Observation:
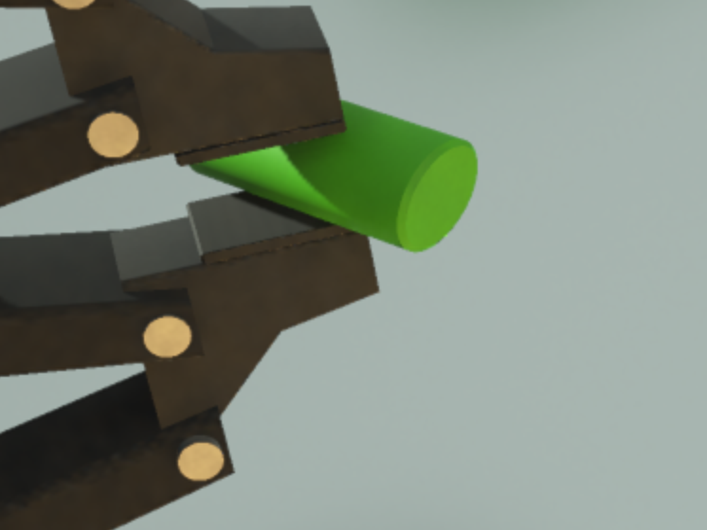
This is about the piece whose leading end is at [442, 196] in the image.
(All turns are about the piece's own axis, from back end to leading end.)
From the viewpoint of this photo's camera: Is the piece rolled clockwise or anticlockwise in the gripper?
anticlockwise

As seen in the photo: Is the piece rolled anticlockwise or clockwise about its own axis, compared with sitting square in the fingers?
anticlockwise
